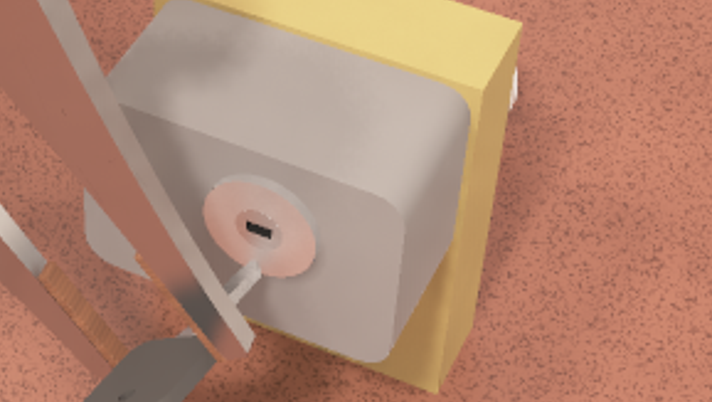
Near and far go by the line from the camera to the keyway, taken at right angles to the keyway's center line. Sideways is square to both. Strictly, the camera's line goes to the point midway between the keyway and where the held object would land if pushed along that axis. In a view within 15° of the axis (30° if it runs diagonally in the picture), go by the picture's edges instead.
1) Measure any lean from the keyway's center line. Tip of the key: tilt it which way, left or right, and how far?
7° to the left

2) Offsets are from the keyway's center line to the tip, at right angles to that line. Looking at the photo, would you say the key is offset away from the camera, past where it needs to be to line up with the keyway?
Yes

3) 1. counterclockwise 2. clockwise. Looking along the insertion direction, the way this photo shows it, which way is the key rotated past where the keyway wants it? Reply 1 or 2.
1
